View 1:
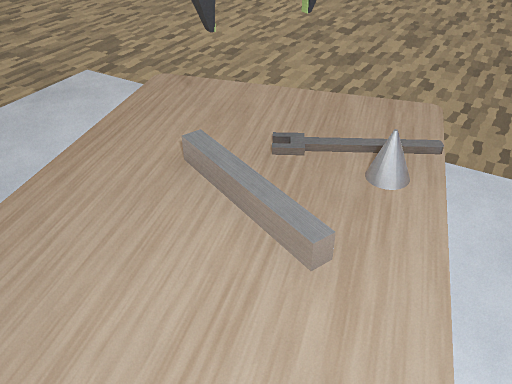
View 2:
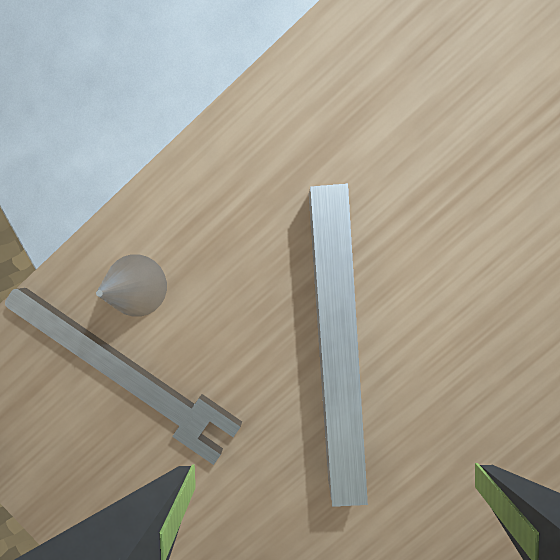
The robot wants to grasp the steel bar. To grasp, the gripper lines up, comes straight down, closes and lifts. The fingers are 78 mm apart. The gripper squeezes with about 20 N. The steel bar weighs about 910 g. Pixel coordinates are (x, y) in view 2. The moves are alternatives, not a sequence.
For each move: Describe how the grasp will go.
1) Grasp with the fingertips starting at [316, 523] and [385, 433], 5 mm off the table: It slips out as the fingers close.
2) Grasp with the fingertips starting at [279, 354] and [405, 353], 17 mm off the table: It's held firmly, and lifts cleanly.
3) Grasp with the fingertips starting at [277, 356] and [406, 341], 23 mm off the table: It's held firmly, and lifts cleanly.
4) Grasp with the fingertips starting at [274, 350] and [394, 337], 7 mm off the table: It's held firmly, and lifts cleanly.
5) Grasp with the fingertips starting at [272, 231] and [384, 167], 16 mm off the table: It swings in the fingers, since they grip too far from its center of mass.
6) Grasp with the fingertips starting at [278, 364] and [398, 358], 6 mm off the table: It's held firmly, and lifts cleanly.
